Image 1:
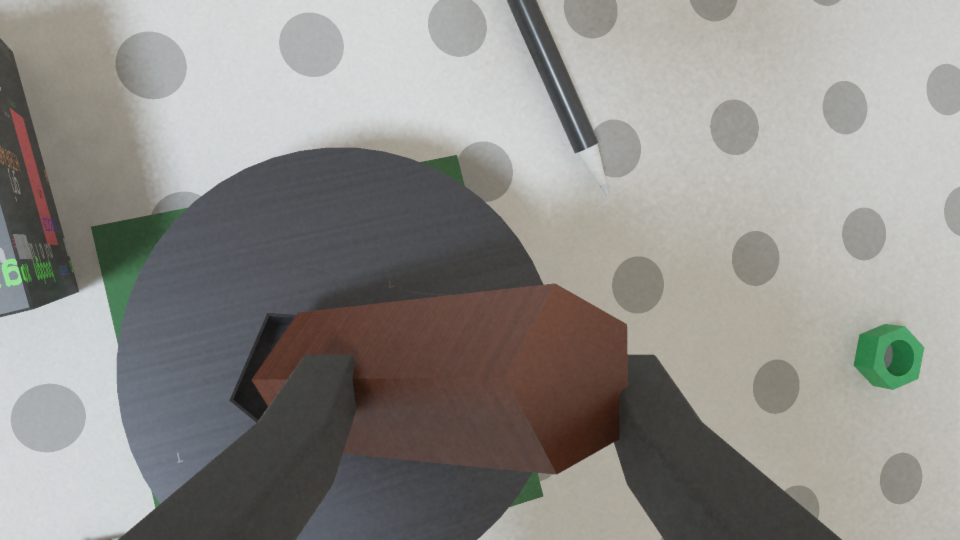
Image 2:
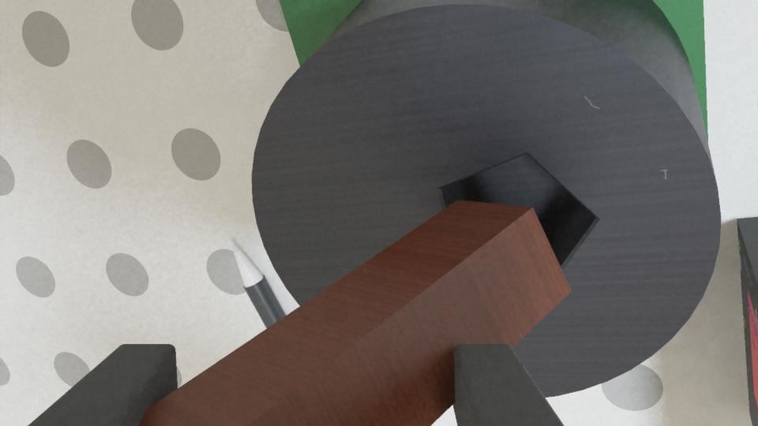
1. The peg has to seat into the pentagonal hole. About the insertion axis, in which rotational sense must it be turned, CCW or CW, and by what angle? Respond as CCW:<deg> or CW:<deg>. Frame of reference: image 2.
CCW:15

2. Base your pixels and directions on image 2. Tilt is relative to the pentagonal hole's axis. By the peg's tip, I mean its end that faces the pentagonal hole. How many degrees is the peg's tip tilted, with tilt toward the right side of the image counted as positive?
26°
